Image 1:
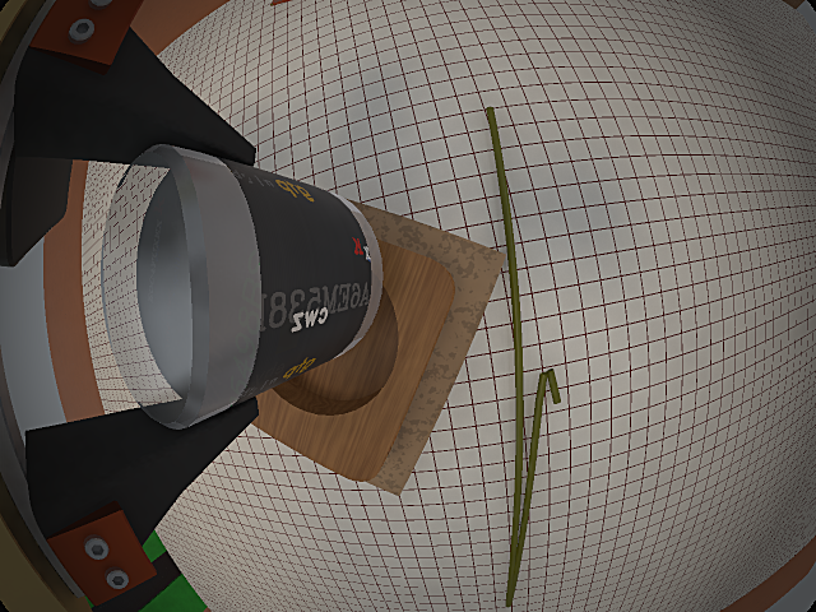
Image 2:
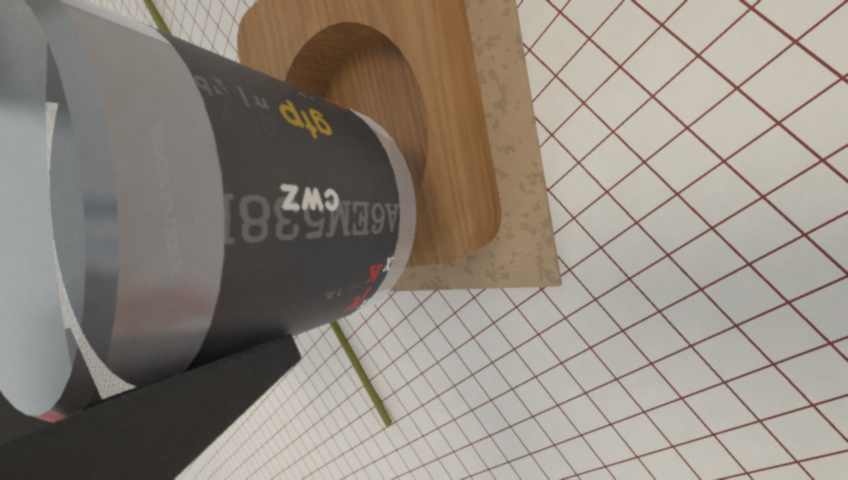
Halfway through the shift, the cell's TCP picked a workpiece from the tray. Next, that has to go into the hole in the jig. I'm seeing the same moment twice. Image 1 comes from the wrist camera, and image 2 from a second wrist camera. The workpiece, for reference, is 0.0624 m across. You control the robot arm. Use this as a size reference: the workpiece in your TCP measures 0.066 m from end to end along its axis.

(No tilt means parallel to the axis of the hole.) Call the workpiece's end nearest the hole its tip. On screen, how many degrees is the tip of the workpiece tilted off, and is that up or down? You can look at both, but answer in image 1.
2.6°, up
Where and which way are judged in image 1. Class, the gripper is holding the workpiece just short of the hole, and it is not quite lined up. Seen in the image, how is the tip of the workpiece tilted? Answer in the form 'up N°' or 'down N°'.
up 2.6°
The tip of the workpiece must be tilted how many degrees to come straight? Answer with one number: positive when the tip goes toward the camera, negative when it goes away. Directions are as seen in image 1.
-9.4°
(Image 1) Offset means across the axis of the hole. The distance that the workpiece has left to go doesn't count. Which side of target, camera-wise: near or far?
Near.
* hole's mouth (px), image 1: (314, 334)
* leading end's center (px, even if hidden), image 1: (308, 275)
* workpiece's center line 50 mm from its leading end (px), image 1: (188, 284)
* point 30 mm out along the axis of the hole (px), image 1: (272, 346)
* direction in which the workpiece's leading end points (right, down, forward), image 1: [0.34, -0.12, 0.93]
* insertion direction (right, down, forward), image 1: [0.19, -0.06, 0.98]
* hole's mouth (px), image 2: (340, 142)
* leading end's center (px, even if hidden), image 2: (332, 214)
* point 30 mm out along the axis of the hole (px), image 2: (256, 137)
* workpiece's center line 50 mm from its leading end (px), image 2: (137, 211)
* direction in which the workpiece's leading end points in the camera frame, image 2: [0.47, -0.07, 0.88]
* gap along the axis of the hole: 13.4 mm
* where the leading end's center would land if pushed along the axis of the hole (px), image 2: (363, 209)
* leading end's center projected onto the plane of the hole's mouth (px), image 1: (324, 276)
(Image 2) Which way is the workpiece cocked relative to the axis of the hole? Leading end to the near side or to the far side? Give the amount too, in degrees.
far side, 5.8 degrees
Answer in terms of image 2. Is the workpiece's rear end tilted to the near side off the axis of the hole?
yes
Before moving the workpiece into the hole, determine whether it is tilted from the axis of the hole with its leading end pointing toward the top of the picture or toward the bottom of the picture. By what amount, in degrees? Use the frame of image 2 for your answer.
down, 7.8 degrees
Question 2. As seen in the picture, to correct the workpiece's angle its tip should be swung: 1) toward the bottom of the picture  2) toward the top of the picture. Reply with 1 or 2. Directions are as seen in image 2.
2
